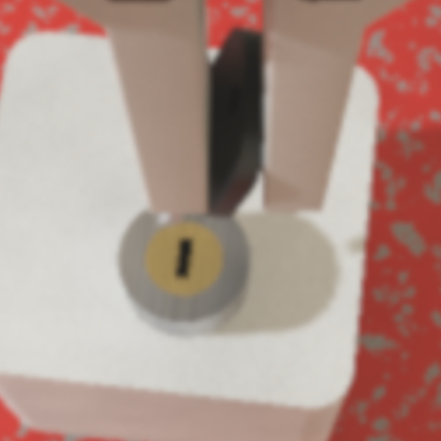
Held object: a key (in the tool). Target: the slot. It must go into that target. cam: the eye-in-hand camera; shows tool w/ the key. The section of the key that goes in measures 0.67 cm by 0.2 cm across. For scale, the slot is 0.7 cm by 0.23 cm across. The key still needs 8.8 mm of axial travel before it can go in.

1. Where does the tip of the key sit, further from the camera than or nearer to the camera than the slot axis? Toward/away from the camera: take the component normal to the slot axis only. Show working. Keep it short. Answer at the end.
Tip at [166, 220], slot at [184, 258]
Gap along the axis ≈ 8.8 mm
Pushed straight in, it lands at [169, 239]
Its miss has a component of 20.4 px further from the camera
Scale that way ≈ 5.78 px/mm
Offset = 20.4 / 5.78 = 3.5 mm
So: further
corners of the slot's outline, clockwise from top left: [179, 237], [193, 239], [188, 279], [174, 277]
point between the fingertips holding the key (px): [235, 140]
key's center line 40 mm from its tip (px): [243, 106]
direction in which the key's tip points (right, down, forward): [-0.29, 0.27, 0.92]
